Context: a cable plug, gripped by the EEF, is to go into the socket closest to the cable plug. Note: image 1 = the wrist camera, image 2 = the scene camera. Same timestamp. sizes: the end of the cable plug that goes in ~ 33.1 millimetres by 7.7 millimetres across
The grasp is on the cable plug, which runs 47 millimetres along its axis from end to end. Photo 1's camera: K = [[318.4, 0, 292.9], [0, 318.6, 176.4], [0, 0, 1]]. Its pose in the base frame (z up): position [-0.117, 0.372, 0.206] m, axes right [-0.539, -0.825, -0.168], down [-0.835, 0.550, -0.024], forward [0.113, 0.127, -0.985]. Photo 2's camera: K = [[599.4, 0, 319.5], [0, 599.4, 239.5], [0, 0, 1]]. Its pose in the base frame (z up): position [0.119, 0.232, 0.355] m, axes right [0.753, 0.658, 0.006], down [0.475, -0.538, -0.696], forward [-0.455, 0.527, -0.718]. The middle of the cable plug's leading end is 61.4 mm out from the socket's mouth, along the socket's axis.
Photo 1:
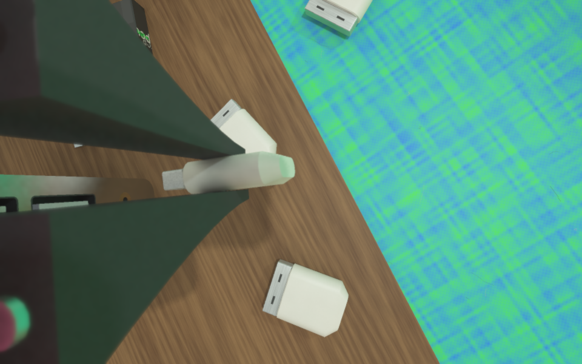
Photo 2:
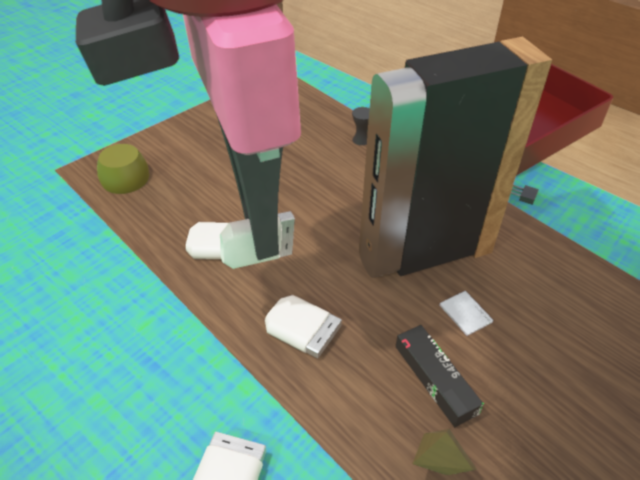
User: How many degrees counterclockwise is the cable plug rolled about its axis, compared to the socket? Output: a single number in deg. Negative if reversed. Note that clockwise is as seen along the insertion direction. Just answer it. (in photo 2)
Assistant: 1
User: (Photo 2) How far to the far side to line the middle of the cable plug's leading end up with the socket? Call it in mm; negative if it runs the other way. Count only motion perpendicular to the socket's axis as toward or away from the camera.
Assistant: 3.6
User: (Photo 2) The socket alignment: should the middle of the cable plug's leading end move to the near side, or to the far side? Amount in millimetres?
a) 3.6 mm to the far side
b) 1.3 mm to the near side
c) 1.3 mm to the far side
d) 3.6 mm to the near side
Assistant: a
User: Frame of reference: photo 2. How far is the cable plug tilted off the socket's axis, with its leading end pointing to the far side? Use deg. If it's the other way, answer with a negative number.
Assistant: 5
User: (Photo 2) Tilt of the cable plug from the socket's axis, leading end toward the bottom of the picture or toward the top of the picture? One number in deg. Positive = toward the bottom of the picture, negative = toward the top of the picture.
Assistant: 3
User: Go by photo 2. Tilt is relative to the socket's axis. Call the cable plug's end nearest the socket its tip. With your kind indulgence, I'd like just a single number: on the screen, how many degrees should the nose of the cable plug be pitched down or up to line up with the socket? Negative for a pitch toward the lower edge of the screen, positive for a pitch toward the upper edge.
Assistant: +3°
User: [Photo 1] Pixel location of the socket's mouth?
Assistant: (67, 204)
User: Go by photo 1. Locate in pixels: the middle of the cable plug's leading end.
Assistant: (186, 180)
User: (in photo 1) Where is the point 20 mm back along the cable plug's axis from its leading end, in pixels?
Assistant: (227, 175)
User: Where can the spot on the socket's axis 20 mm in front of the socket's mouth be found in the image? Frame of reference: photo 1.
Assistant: (104, 201)
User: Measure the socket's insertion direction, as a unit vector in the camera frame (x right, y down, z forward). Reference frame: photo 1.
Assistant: [-0.98, 0.09, 0.17]
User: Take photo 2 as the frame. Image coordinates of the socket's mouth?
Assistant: (372, 204)
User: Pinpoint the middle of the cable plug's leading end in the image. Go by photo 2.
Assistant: (291, 233)
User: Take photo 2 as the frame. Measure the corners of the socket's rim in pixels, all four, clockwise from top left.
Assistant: (371, 182), (377, 190), (373, 226), (368, 218)
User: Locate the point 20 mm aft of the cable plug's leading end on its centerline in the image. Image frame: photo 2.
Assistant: (262, 239)
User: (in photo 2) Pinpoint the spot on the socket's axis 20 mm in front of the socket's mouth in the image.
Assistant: (346, 211)
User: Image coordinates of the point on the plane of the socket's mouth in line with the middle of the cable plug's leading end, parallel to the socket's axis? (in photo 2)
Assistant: (376, 210)
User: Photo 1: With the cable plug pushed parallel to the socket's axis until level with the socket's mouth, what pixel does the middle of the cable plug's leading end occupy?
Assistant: (67, 192)
